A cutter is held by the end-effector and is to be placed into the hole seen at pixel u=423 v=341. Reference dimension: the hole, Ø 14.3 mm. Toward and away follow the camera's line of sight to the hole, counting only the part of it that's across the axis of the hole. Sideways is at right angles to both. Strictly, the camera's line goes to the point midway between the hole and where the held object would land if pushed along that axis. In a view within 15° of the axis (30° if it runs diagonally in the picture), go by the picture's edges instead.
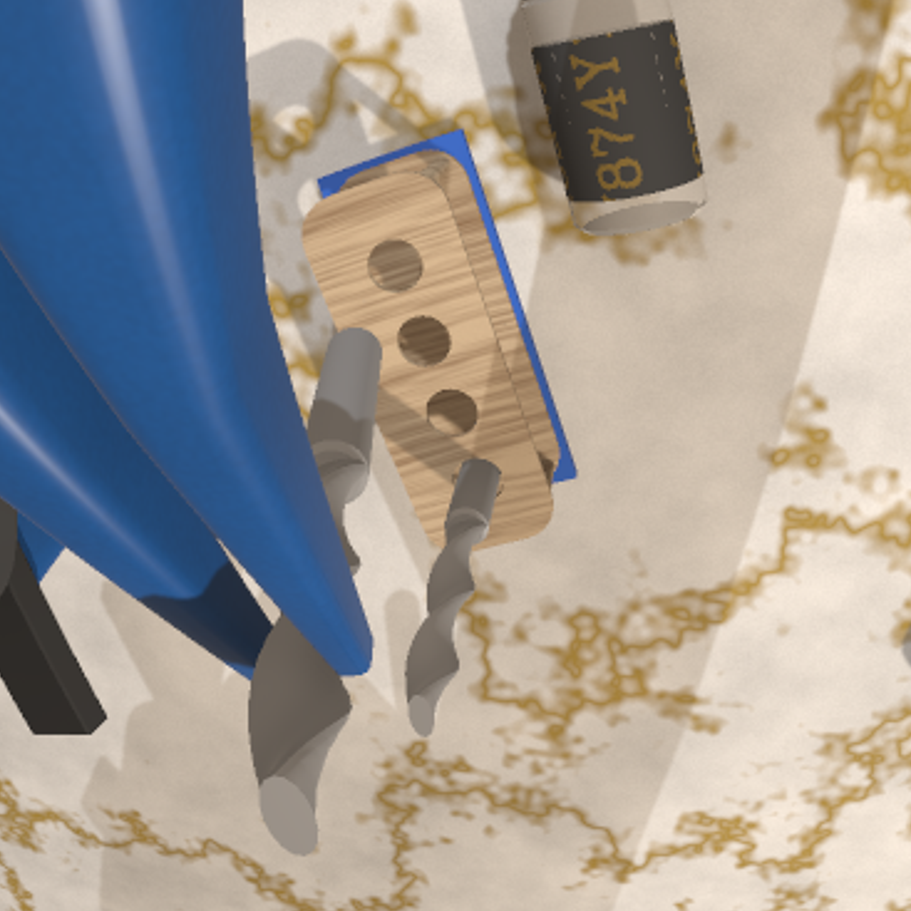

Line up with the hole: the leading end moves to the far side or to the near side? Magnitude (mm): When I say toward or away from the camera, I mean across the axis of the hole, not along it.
far side, 12 mm
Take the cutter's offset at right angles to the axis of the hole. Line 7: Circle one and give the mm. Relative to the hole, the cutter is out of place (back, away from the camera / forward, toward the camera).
Forward, toward the camera, 12 mm
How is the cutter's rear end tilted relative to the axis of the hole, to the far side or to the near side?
near side
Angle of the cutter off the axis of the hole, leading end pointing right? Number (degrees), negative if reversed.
-8
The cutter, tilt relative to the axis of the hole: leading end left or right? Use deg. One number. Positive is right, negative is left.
-8
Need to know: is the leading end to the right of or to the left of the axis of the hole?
left
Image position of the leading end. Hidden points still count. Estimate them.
x=354, y=351
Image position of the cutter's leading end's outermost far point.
x=344, y=370
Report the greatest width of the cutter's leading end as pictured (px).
44 px
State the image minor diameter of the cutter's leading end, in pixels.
41 px
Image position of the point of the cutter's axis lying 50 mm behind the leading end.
x=335, y=457
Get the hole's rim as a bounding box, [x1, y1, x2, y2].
[396, 315, 451, 366]
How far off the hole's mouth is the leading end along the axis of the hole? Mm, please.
50 mm
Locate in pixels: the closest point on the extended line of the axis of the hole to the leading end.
x=381, y=425
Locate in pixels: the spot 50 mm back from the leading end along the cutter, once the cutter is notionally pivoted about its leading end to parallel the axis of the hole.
x=281, y=467
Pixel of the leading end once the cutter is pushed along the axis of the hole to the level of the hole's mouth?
x=403, y=279
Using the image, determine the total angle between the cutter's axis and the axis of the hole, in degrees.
10 degrees
